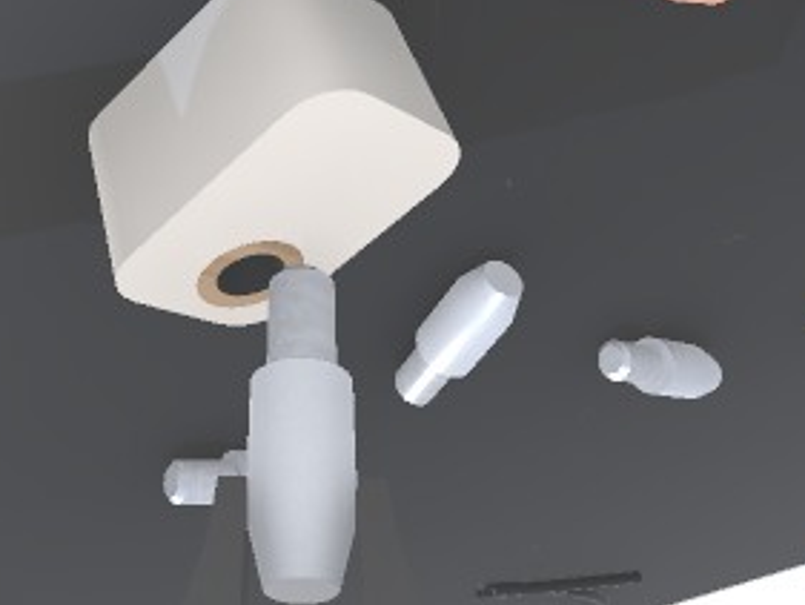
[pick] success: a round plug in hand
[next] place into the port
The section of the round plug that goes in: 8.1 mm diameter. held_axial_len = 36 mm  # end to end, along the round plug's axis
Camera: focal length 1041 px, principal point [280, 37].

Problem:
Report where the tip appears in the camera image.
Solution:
[301, 277]
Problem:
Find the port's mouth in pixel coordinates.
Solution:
[251, 275]
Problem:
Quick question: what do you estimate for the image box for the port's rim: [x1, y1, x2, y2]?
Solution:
[216, 253, 285, 296]
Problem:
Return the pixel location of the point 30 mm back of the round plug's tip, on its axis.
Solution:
[301, 528]
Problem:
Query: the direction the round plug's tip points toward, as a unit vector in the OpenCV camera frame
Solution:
[0.02, -0.70, 0.72]
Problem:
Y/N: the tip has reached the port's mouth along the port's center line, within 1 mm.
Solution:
Yes
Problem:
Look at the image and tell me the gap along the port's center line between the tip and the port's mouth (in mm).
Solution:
0.9 mm
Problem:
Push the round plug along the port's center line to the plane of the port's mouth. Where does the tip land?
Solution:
[299, 271]
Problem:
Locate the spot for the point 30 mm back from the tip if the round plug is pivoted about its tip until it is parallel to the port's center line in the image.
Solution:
[382, 518]
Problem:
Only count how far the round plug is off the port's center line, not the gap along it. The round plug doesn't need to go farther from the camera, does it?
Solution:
No, it doesn't.
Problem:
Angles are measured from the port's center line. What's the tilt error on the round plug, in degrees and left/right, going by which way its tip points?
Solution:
16° right
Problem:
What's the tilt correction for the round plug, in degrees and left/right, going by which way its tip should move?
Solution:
16° left
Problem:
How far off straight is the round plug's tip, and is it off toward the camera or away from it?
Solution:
3°, away from the camera
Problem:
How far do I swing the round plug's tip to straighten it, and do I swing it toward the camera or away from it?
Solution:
3°, toward the camera
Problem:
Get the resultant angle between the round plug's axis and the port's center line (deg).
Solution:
16°
